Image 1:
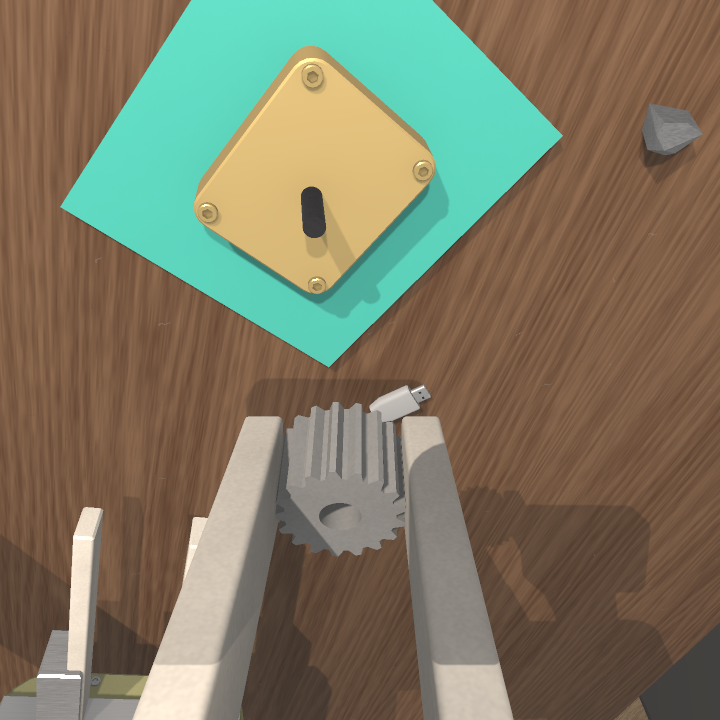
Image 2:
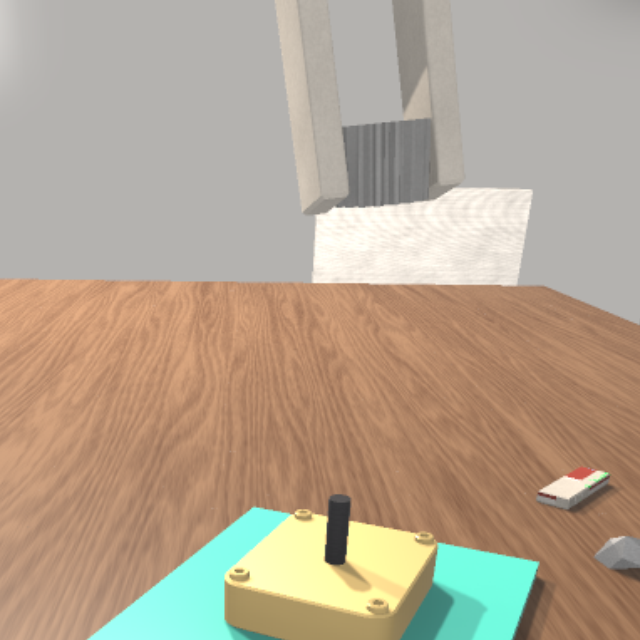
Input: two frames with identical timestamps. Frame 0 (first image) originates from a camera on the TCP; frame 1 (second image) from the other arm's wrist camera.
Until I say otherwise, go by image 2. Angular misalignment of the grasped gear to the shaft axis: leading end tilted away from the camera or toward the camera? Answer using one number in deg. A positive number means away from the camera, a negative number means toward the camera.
2

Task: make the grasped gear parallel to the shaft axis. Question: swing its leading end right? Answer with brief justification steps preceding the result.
Leading end at [380, 202]
10 mm back along its center line: [380, 159]
If it were straight, that would be at [384, 159]
The difference has a component of 3.6 px left
At about 3.93 px/mm, that's 3.6 / 3.93 = 0.9 mm
Its rear end leans asin(0.9 / 10) = 5° that way, so its leading end points right
So: no

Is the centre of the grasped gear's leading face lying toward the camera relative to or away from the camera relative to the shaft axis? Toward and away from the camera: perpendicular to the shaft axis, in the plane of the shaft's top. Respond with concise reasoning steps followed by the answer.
Image 2: leading end at [380, 202], shaft at [340, 498]
Image 1: leading end at [342, 445], shaft at [314, 227]
Let g be the gap along the axis, d the offset away from image 2's camera, and s the offset to the right in image 2
s ≈ 4.4 mm
In image 2 it looks 78.0 mm out along the axis: 0.93 g + 0.36 d = 78.0
In image 1 it looks 44.6 mm out along the axis: 0.45 g - 0.8 d + 0.39 s = 44.6
Solving: g = 85.9 mm, d = -5.3 mm
So: toward
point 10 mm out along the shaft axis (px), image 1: [315, 243]
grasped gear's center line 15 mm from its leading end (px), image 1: [340, 503]
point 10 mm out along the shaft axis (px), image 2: [342, 468]
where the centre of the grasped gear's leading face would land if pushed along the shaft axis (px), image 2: [353, 505]
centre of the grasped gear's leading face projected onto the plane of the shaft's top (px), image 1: [321, 246]

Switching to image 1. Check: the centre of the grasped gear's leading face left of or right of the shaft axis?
right
